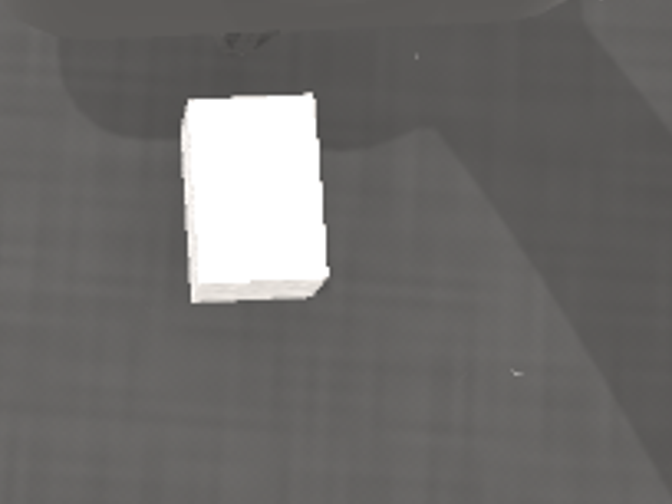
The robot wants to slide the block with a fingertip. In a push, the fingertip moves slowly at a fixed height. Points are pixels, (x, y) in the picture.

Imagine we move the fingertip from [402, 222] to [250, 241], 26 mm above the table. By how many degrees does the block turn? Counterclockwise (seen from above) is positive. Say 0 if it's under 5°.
-37
